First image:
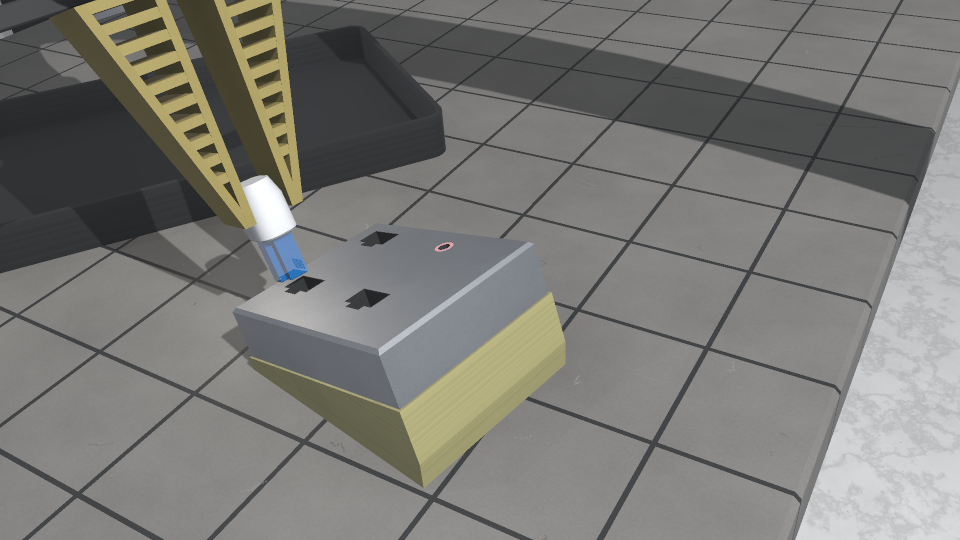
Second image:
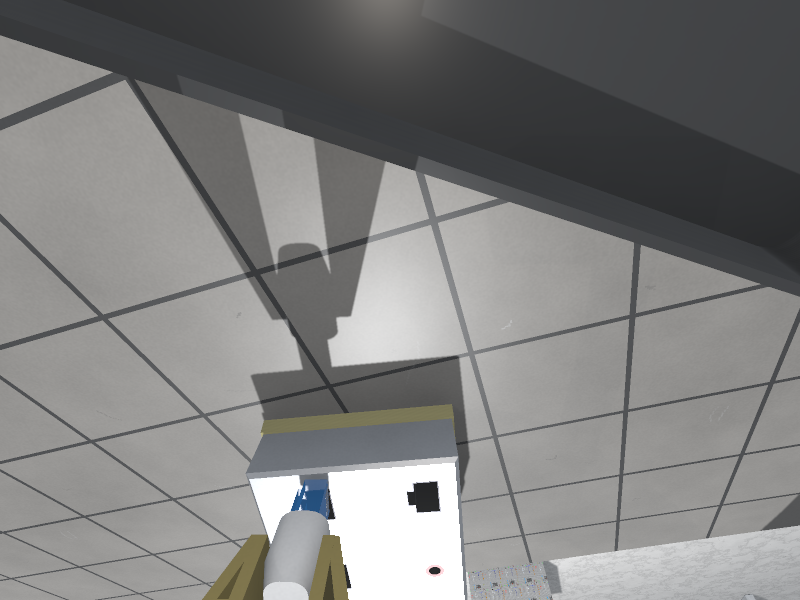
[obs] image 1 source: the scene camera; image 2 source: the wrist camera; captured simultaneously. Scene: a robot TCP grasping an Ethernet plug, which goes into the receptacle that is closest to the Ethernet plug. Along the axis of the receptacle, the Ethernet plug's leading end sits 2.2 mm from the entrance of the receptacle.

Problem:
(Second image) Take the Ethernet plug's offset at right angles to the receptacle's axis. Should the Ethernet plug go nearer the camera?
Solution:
No
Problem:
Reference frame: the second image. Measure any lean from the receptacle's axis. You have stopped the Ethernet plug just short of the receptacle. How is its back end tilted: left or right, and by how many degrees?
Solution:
Left, 2°
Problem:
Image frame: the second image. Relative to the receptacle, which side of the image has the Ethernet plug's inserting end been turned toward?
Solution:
Right
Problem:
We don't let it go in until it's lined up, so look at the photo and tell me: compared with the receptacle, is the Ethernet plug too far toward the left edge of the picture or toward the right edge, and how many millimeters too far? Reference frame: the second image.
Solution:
Toward the left edge, 2 mm
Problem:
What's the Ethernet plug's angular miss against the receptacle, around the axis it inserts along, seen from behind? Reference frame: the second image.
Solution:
6 degrees clockwise
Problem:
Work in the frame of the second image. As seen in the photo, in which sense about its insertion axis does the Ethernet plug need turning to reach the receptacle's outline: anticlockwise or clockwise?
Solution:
anticlockwise
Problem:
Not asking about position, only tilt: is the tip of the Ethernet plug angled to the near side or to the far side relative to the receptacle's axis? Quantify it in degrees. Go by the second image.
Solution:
6 degrees to the far side
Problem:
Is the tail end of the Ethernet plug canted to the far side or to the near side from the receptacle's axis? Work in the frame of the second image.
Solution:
near side
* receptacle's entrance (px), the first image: (304, 283)
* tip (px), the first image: (293, 274)
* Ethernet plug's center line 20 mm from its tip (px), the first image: (267, 219)
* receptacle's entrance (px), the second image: (320, 505)
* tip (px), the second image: (317, 495)
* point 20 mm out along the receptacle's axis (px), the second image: (306, 569)
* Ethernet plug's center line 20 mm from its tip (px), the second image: (301, 553)
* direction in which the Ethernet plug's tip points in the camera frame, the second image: [0.01, -0.29, 0.96]
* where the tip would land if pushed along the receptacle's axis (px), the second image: (318, 489)
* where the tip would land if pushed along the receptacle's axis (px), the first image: (295, 280)
